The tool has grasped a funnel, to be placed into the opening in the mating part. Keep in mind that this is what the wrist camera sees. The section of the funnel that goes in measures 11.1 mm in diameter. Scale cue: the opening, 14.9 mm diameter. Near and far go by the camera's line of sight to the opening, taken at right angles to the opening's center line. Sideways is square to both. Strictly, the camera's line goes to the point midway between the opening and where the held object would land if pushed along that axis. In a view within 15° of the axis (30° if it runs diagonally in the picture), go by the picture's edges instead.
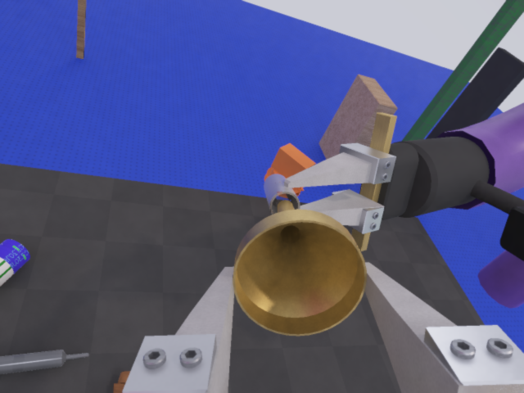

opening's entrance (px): (284, 206)
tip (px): (285, 207)
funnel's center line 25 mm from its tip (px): (288, 225)
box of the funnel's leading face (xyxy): [277, 199, 293, 214]
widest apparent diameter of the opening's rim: 27 px
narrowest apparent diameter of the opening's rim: 25 px
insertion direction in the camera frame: [-0.05, -0.24, 0.97]
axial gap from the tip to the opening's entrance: 1 mm
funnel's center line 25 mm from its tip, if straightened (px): (291, 221)
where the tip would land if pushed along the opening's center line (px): (285, 207)
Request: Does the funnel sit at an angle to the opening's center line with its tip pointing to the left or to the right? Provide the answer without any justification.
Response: right
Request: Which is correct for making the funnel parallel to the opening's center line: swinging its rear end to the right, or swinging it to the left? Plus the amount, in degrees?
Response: 5° right
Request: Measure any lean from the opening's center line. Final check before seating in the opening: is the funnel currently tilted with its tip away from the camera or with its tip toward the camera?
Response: It is tilted with its tip 4° toward the camera.
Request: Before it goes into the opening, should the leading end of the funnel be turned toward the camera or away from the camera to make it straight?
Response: away
